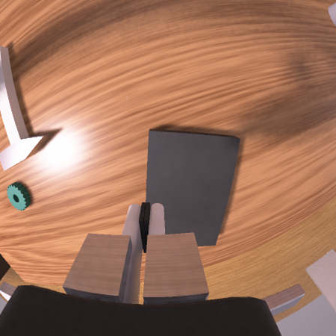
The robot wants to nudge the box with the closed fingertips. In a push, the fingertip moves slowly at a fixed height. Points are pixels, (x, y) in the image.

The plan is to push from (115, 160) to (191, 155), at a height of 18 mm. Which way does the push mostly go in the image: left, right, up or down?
right

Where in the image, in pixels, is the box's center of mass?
(187, 195)

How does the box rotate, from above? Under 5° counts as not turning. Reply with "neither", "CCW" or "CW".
CW
